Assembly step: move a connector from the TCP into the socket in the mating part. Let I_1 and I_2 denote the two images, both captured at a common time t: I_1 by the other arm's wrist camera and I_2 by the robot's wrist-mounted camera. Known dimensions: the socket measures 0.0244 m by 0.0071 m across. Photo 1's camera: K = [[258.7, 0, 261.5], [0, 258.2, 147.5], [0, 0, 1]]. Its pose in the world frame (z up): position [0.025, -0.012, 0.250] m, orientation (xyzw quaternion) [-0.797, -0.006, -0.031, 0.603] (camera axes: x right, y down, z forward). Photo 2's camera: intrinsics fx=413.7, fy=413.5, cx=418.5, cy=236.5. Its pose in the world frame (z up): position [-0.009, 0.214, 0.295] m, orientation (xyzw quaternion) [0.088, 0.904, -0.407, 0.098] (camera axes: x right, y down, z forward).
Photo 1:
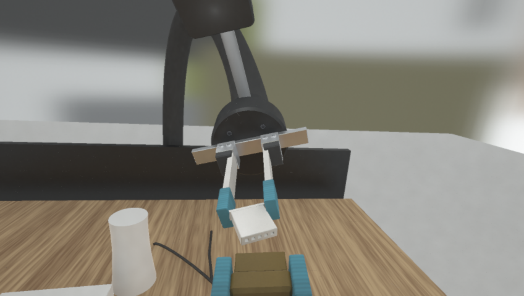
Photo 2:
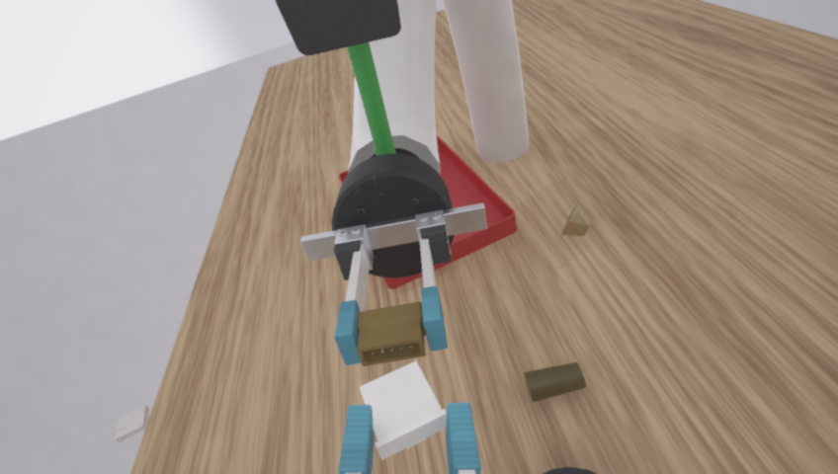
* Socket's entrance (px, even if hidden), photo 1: (260, 259)
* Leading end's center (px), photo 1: (259, 236)
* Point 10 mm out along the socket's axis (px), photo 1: (260, 245)
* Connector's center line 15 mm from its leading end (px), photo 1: (252, 221)
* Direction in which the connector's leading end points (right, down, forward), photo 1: [0.35, 0.40, -0.85]
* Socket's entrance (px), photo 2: (391, 352)
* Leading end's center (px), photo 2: (390, 378)
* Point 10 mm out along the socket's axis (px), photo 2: (391, 371)
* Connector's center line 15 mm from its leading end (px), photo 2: (402, 408)
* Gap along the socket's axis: 15.2 mm
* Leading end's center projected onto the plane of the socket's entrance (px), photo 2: (390, 349)
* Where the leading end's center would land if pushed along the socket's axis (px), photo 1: (260, 256)
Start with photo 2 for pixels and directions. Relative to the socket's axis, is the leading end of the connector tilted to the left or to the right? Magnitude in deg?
Left, 19°
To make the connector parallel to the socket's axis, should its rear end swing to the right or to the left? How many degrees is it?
Left, 19°
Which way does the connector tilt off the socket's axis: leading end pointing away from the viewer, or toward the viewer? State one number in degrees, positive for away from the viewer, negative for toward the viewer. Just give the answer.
+4
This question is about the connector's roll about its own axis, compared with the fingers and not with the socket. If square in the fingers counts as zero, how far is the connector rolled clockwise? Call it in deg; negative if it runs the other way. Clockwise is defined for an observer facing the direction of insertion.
-13
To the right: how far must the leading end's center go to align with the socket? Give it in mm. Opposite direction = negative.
+0.4
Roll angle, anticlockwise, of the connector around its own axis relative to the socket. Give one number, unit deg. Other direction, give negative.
+1
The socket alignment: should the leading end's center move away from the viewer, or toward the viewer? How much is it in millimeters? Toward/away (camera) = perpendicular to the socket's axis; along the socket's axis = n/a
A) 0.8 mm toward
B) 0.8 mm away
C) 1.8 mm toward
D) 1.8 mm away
D
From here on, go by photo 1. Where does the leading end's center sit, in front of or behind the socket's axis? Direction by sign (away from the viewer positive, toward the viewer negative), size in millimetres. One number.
-1.9
